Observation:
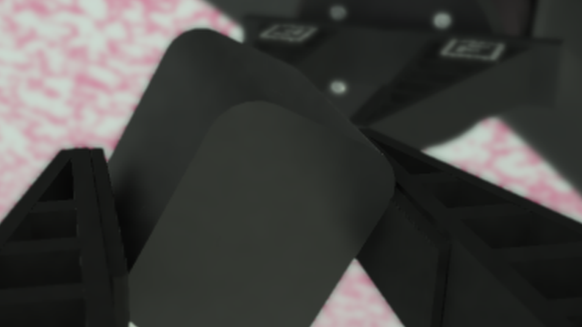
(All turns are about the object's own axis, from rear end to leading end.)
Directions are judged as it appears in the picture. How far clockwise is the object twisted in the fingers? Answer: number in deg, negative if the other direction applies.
+28.1
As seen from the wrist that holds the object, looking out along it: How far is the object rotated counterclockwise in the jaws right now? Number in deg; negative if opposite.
-28.1
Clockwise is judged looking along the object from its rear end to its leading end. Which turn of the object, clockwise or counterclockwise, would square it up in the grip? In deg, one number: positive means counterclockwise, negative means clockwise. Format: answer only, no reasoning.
+28.1
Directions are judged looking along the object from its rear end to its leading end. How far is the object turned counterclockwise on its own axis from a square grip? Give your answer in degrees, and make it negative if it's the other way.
-28.1
